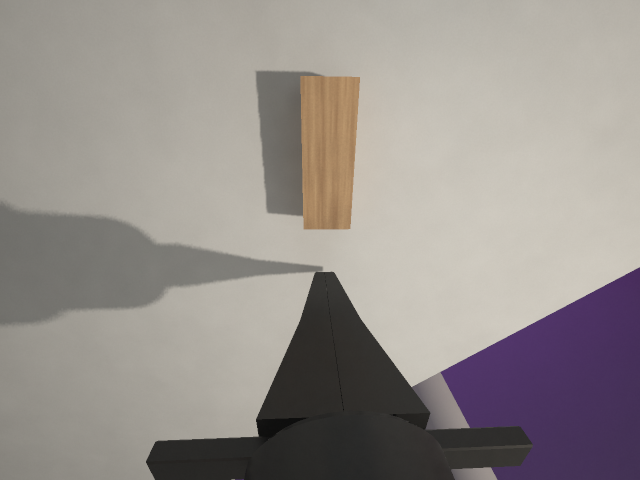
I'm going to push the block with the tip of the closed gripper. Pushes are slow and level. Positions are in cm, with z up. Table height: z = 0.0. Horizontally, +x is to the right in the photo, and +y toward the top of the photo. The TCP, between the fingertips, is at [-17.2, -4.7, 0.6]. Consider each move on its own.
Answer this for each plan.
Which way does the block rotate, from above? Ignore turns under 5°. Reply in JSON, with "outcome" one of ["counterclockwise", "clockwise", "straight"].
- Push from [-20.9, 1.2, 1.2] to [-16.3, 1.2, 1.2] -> {"outcome": "counterclockwise"}
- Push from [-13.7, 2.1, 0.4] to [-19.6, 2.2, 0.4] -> {"outcome": "clockwise"}
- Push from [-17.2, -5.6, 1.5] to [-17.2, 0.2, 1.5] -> {"outcome": "straight"}
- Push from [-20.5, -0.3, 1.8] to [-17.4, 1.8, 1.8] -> {"outcome": "counterclockwise"}
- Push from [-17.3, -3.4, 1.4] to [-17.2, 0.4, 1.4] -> {"outcome": "straight"}
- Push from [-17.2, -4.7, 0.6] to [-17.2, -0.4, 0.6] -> {"outcome": "straight"}
